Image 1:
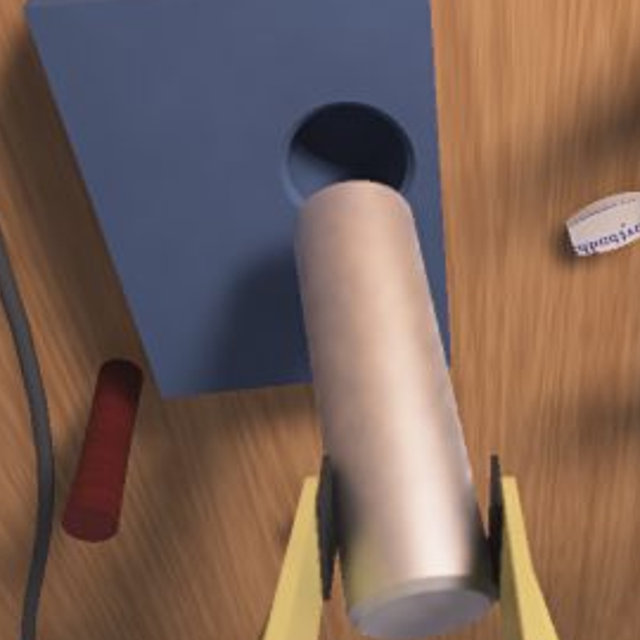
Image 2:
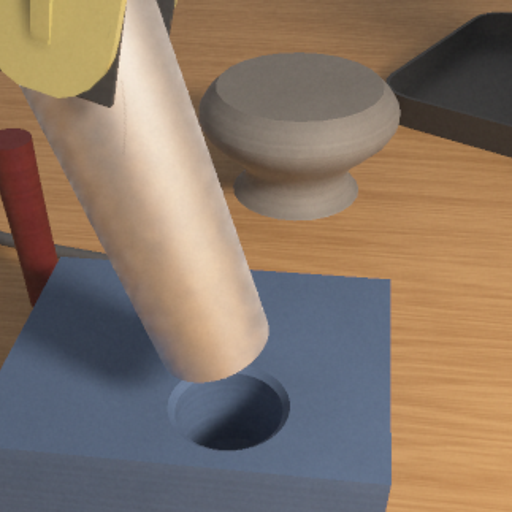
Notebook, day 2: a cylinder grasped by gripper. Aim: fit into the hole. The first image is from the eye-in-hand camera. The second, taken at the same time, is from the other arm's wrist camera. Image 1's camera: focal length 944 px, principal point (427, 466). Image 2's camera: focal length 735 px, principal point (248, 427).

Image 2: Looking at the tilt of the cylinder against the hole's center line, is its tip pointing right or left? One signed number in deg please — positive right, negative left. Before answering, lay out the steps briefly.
Tip at (217, 346)
50 mm back along its center line: (146, 182)
If it were straight, that would be at (207, 169)
The difference has a component of 61.8 px left
At about 4.64 px/mm, that's 61.8 / 4.64 = 13.3 mm
Its back end leans asin(13.3 / 50) = 15° that way, so its tip points right
Answer: 15
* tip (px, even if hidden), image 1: (351, 221)
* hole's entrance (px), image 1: (347, 167)
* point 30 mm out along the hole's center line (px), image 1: (351, 230)
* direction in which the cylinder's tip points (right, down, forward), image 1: [-0.18, -0.86, 0.48]
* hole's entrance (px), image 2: (228, 405)
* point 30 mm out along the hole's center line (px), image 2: (225, 322)
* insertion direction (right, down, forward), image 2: [0.01, 0.68, 0.73]
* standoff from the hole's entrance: 21.6 mm
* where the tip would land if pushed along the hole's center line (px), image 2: (220, 404)
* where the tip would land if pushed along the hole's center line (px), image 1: (348, 176)

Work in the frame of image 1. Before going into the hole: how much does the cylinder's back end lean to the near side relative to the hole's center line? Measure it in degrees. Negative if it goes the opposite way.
-15

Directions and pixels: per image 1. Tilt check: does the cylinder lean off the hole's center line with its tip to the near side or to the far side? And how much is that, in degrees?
near side, 15°

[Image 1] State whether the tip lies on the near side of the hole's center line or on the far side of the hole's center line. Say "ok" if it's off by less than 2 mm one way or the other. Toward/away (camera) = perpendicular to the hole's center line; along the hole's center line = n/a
far side

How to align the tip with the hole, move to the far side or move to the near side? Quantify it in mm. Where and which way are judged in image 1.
near side, 2.6 mm
